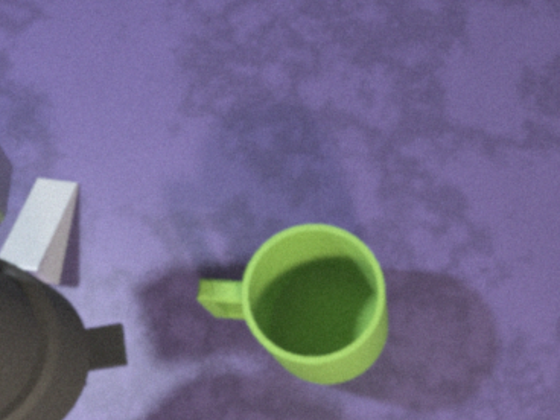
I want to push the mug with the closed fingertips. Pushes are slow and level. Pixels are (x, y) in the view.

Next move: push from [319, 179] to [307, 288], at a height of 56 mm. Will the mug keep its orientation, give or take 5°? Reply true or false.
true
